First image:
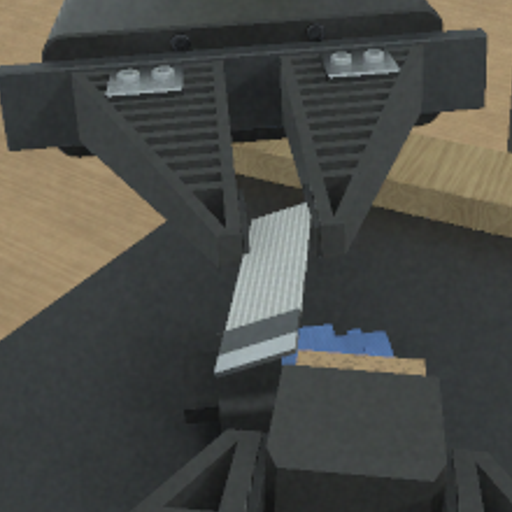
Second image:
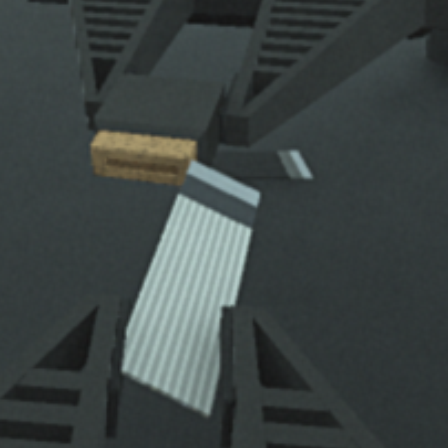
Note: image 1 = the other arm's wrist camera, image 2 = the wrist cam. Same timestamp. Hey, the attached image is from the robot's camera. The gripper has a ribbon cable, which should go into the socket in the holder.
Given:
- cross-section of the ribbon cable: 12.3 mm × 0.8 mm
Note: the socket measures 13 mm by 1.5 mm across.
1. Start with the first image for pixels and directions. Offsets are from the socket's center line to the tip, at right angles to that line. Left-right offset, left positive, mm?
15 mm
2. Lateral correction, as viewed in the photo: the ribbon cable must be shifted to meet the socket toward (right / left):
Right
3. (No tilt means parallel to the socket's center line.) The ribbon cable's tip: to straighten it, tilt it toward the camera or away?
Toward, by 4°.
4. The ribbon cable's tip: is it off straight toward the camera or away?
Away, by 4°.
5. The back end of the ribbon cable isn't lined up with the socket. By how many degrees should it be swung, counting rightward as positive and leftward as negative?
+2°
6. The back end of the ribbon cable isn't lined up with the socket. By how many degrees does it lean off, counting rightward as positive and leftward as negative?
-2°
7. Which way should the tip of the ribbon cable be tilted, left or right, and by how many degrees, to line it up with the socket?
Left, 2 degrees
